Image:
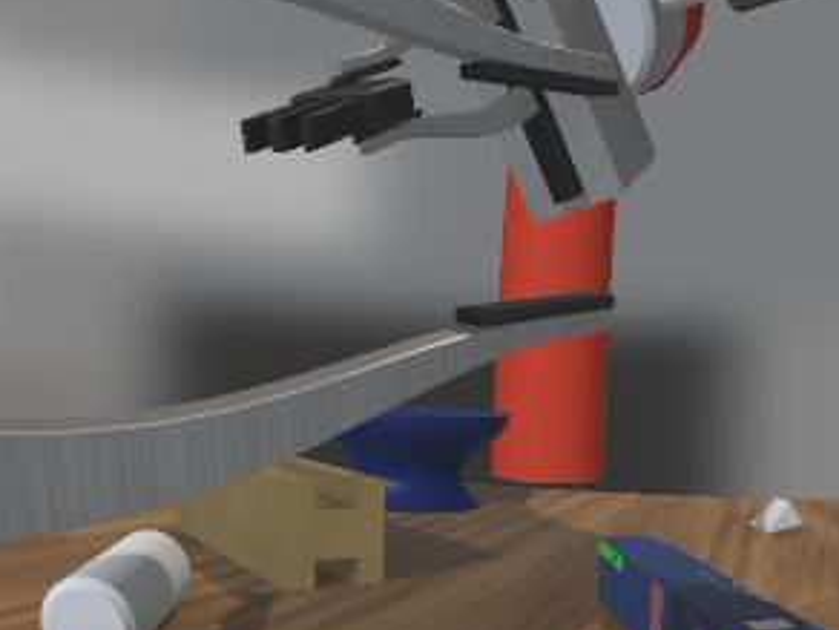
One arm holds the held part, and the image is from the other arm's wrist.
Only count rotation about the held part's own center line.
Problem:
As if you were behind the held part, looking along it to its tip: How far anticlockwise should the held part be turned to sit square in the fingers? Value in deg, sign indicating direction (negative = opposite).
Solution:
-18
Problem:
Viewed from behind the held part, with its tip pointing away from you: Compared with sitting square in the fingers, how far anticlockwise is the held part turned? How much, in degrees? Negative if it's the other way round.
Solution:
18
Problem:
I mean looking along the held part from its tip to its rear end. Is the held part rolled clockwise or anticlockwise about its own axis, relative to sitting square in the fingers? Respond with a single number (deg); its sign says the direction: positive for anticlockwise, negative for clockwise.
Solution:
-18
